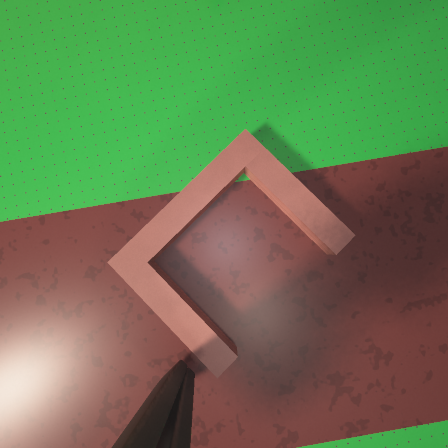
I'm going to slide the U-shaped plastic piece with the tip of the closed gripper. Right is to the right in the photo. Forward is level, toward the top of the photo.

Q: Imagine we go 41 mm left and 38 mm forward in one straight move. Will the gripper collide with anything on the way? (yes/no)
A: no
